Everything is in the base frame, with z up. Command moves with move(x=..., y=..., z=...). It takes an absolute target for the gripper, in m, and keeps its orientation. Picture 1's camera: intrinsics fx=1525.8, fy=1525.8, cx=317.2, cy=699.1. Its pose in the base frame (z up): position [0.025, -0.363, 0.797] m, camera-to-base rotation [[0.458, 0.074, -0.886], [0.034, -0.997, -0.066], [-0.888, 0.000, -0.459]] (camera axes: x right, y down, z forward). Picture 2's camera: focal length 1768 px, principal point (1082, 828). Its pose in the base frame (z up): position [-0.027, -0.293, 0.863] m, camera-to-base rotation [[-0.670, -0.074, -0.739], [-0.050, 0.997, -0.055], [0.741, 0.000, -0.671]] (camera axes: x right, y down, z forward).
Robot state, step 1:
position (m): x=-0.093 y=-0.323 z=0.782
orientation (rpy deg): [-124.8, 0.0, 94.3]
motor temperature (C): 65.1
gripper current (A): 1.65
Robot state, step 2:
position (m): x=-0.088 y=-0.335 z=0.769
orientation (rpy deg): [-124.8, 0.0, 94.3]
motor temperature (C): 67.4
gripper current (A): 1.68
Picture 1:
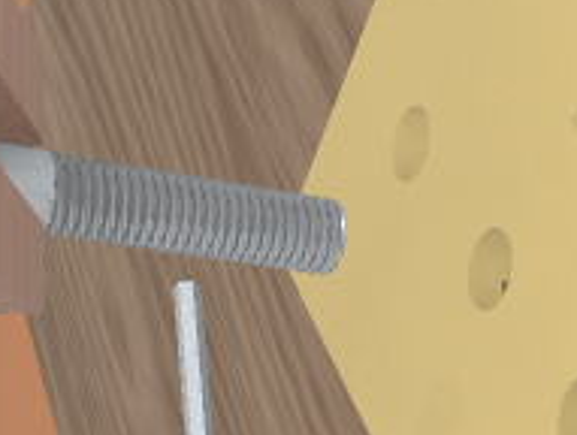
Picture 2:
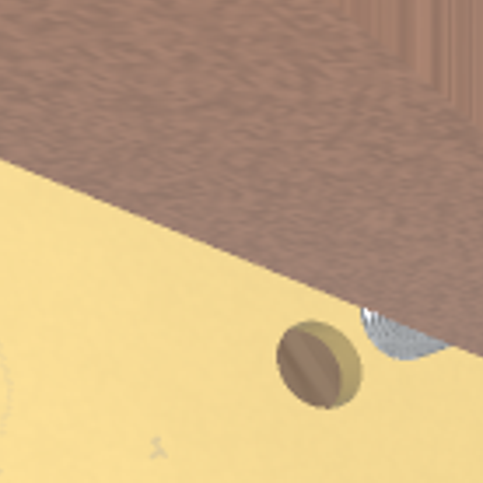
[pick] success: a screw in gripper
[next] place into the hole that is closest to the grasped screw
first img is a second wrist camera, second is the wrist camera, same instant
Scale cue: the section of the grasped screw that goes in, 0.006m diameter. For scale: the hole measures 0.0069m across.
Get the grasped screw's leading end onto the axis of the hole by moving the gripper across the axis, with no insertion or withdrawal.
move(x=-0.090, y=-0.335, z=0.769)
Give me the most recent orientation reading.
[-124.8, 0.0, 94.3]
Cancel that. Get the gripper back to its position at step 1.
move(x=-0.093, y=-0.323, z=0.782)
